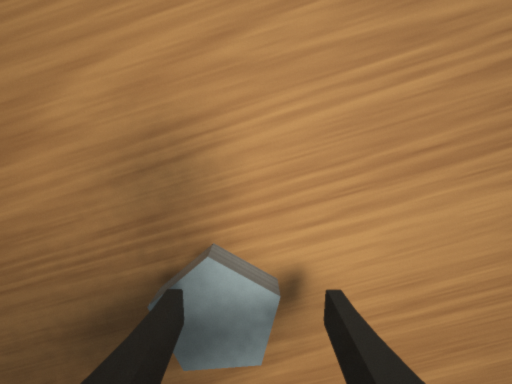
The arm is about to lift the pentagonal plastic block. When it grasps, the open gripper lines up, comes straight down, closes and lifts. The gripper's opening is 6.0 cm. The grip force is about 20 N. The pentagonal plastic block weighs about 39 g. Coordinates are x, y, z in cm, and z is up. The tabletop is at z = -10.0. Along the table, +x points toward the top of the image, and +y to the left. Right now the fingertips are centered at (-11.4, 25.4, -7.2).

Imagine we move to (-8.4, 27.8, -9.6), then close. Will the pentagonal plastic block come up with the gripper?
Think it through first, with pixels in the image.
Open fingertips: (147, 220) and (267, 220)
Their height above the table: 0.4 cm
Way in: clear.
Between the pads: nothing. They close 0.5 cm to the side of it.
Answer: No
